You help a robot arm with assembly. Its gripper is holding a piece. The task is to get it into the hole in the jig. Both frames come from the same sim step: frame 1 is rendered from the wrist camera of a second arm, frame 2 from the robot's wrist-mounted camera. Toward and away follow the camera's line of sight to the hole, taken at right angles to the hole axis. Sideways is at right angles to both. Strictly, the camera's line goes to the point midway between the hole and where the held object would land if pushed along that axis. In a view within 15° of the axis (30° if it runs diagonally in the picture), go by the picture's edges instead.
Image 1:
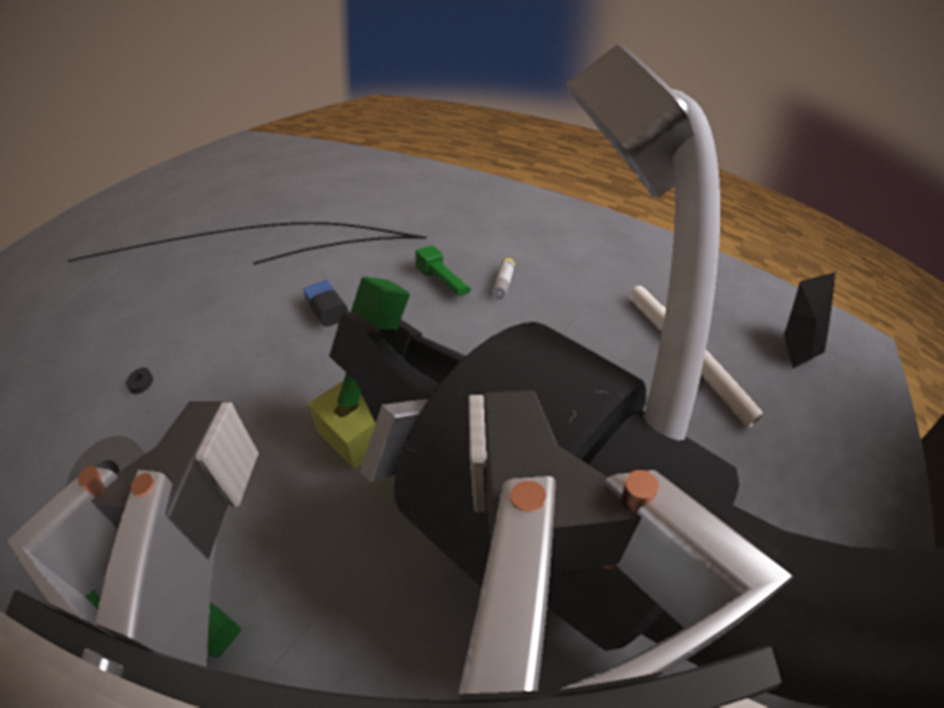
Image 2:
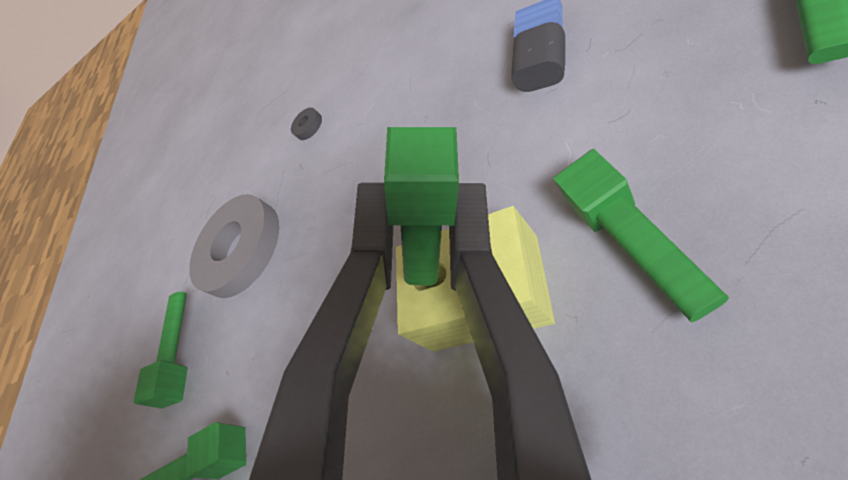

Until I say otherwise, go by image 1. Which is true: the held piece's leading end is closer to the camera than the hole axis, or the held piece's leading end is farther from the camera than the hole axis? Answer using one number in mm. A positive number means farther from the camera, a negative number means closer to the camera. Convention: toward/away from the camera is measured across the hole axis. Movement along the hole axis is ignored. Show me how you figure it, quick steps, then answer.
Image 1: leading end at [347, 402], hole at [346, 407]
Image 2: leading end at [420, 277], hole at [428, 277]
Let g be the gap along the axis, d the offset away from image 1's camera, and s the offset to the right in image 1
s ≈ 1.0 mm
In image 1 it looks 2.1 mm out along the axis: 0.67 g + 0.74 d = 2.1
In image 2 it looks 1.5 mm across the axis (down is positive): -0.94 d - 0.34 s = 1.5
Solving: g = 5.3 mm, d = -2.0 mm
Answer: -2.0
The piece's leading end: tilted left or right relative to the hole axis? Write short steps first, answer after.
Leading end at [347, 402]
50 mm back along its center line: [379, 305]
If it were straight, that would be at [328, 319]
The difference has a component of 54.1 px right
At about 2.37 px/mm, that's 54.1 / 2.37 = 22.8 mm
Its tail end leans asin(22.8 / 50) = 27° that way, so its leading end points left
Answer: Left
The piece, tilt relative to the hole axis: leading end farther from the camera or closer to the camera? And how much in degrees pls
16 deg closer
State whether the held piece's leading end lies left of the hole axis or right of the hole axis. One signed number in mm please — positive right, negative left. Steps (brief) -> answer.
Leading end at [347, 402], hole at [346, 407]
Gap along the axis ≈ 5.4 mm
Pushed straight in, it lands at [349, 409]
Its miss has a component of 2.1 px right
Scale that way ≈ 2.03 px/mm
Offset = 2.1 / 2.03 = 1.0 mm
Answer: 1.0
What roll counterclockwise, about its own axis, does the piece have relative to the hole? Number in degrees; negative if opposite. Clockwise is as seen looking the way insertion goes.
-3
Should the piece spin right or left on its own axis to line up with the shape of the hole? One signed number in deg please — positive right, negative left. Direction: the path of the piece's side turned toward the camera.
3
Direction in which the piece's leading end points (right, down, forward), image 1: [-0.37, 0.88, 0.28]
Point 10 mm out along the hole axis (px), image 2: [413, 265]
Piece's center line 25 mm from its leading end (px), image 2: [421, 236]
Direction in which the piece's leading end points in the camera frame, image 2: [0.01, 0.53, 0.85]
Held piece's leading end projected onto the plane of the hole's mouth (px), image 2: [429, 283]
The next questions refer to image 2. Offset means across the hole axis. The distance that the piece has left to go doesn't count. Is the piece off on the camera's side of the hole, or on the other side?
the camera's side
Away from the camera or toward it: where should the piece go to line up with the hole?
Away from it
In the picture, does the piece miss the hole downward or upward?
It misses downward in the picture.
